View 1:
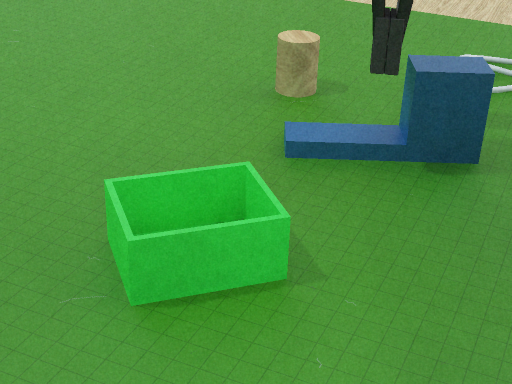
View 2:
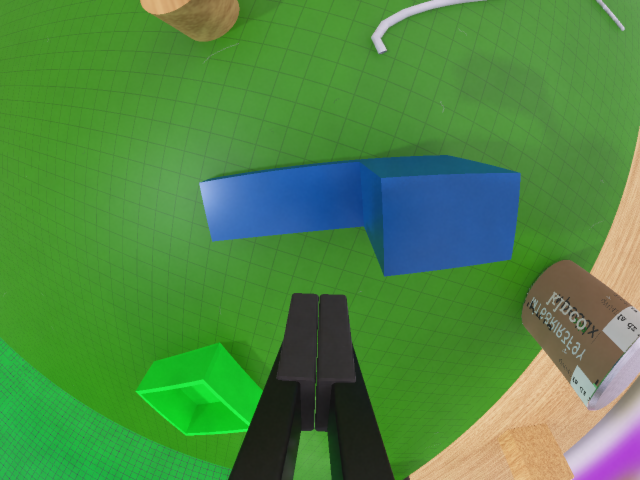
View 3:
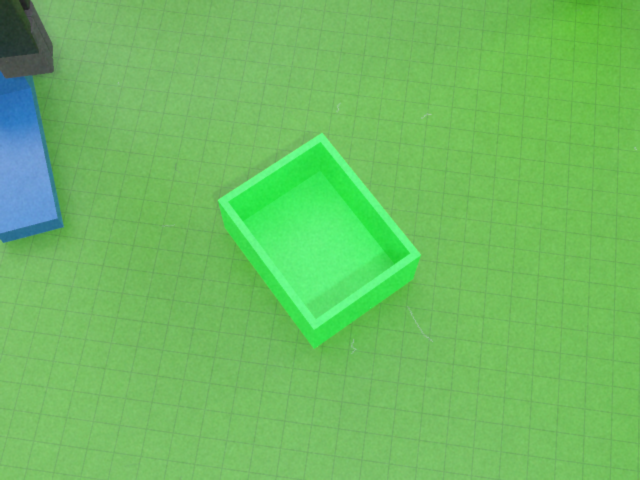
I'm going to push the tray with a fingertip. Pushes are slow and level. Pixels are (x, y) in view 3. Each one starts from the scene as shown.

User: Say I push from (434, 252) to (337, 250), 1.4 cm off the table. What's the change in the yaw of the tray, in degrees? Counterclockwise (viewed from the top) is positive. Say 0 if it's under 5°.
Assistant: -28

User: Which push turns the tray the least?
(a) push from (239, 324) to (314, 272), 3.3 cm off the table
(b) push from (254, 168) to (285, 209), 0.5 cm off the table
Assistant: (b)

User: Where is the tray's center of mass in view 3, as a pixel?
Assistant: (318, 243)

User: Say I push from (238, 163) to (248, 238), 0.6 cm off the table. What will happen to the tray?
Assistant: It slides, and turns counterclockwise by about 25° (seen from above).

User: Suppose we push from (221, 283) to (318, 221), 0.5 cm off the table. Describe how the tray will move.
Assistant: It slides, and turns clockwise by about 40° (seen from above).

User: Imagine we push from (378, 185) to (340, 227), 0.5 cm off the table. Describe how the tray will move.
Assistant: It slides along with almost no turn.
